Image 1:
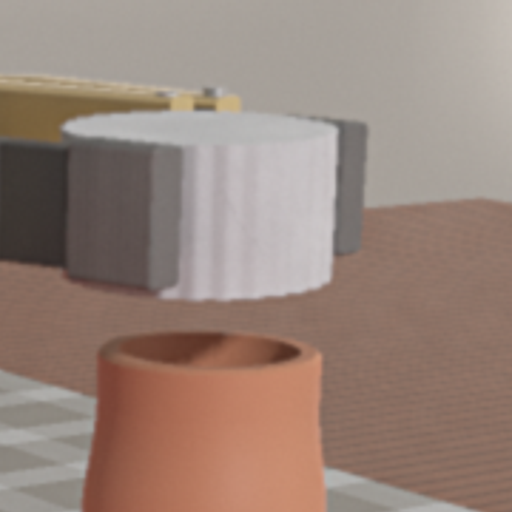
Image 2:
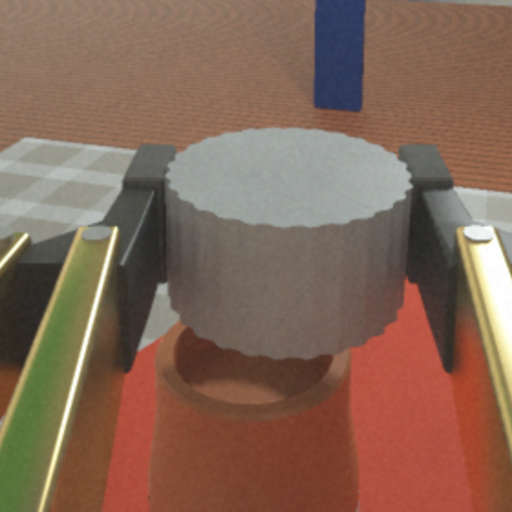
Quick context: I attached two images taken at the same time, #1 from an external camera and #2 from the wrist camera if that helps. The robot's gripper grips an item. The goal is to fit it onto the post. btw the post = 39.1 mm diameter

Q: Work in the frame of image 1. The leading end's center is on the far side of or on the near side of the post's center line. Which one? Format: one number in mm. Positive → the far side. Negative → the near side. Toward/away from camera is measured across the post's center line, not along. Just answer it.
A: -6
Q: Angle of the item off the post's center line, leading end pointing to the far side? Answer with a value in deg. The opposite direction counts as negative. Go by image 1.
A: 1
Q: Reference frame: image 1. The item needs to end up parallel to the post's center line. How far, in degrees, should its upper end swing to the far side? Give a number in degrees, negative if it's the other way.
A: 1
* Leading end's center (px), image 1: [195, 274]
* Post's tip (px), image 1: [209, 349]
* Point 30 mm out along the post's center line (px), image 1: [216, 172]
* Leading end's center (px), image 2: [285, 284]
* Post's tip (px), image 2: [253, 348]
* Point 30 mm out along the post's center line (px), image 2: [252, 210]
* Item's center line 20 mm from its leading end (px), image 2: [288, 190]
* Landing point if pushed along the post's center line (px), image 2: [285, 345]
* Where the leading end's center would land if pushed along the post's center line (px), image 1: [192, 355]
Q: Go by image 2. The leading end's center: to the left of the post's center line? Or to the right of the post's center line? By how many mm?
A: Right, 6 mm
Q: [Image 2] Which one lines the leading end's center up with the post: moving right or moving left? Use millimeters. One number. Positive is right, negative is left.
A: -6
